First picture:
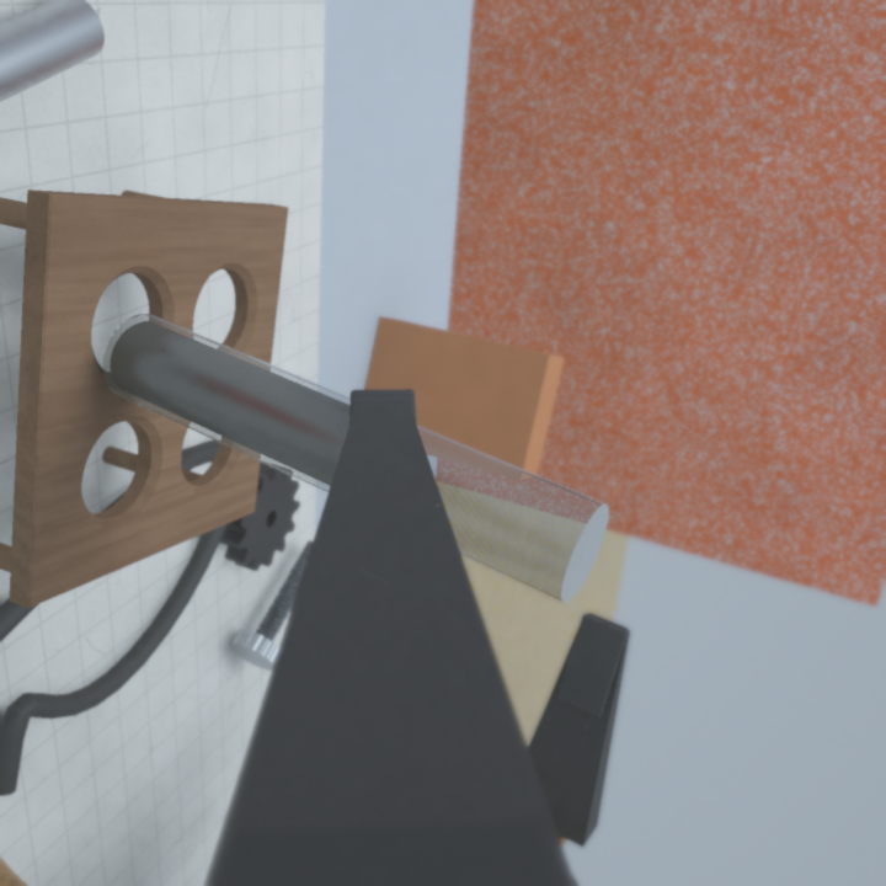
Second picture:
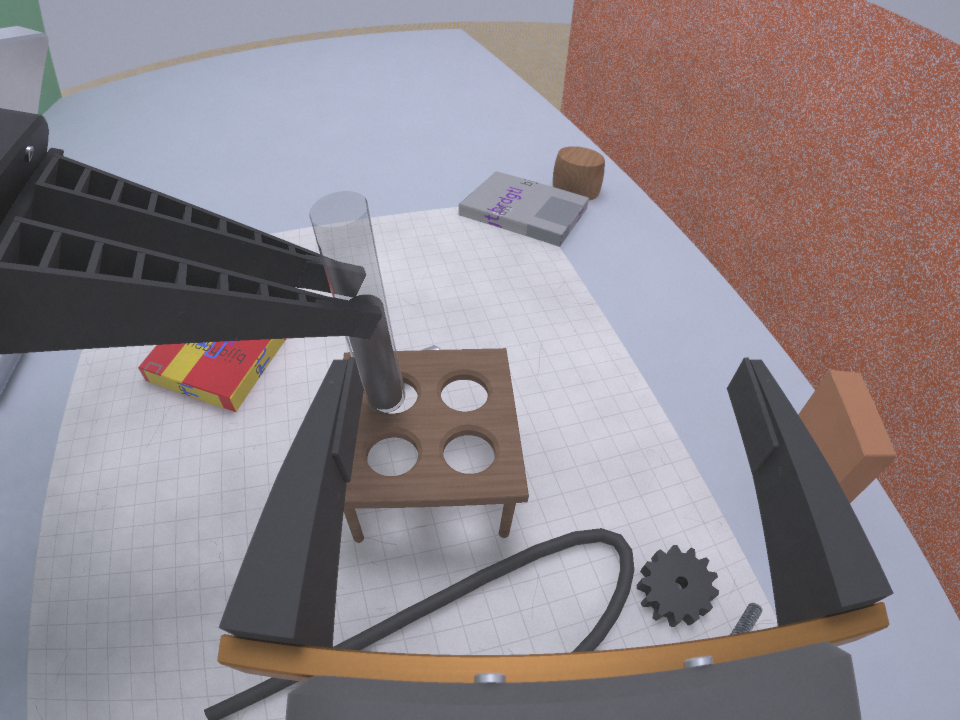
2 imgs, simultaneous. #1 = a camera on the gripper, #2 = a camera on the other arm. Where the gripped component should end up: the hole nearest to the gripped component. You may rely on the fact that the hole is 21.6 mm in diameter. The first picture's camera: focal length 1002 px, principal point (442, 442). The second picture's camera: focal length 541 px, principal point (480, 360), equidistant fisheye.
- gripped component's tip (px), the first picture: (132, 353)
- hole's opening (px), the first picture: (135, 326)
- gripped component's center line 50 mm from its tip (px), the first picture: (332, 441)
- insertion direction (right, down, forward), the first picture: [-0.90, -0.24, 0.36]
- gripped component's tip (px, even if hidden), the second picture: (385, 397)
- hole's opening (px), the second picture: (393, 391)
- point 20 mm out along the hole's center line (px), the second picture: (390, 361)
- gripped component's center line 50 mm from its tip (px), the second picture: (365, 322)
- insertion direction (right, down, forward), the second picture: [-0.05, 0.68, 0.73]
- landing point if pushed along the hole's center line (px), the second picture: (386, 400)
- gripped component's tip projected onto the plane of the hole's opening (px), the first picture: (123, 351)
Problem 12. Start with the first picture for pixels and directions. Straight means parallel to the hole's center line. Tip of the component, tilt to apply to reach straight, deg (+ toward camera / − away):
2°
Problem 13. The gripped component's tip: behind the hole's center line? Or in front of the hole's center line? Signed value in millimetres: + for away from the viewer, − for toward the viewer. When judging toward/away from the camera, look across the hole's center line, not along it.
-1.7
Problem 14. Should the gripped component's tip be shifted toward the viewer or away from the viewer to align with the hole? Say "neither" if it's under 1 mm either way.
away
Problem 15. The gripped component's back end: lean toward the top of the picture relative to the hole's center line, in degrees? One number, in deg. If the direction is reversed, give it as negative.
-7
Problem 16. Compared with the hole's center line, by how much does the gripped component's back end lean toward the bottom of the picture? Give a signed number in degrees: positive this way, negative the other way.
7
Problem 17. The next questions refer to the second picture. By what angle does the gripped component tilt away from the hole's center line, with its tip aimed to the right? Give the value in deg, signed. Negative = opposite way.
4
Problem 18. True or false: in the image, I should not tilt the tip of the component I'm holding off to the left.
False
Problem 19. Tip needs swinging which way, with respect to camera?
Toward the camera.
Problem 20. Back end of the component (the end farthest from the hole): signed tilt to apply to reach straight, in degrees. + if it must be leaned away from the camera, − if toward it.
6°
